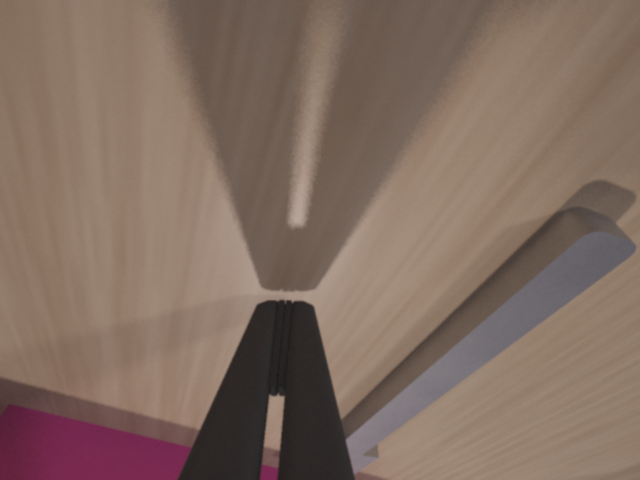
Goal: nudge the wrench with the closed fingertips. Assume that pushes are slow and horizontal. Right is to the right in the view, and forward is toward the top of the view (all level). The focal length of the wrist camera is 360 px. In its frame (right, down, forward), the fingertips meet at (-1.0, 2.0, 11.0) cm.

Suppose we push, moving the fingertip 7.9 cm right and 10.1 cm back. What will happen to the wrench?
It slides, and turns clockwise by about 40° (seen from above).

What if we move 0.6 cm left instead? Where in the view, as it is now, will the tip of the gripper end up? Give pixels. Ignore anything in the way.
(266, 304)

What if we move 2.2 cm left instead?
(214, 304)
